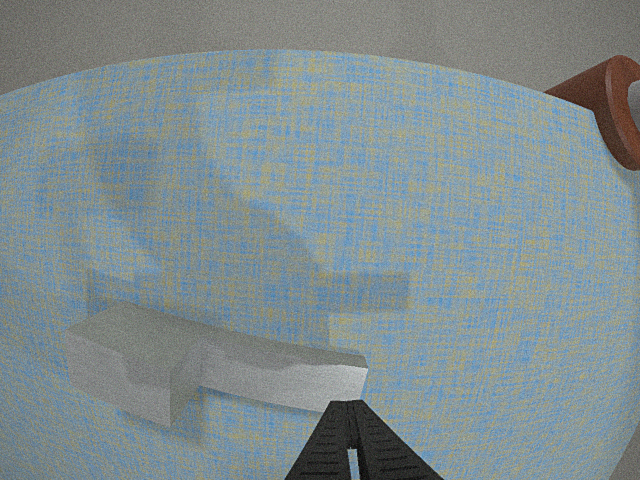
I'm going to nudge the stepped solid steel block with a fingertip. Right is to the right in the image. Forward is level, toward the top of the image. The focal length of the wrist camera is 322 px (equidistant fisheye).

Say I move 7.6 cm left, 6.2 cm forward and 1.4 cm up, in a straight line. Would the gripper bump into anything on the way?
No

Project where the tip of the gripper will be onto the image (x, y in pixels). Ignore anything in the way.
(147, 271)

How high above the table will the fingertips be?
6.0 cm

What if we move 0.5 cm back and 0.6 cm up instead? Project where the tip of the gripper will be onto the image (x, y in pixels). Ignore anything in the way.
(347, 421)

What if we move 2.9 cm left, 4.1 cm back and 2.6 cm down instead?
(288, 437)
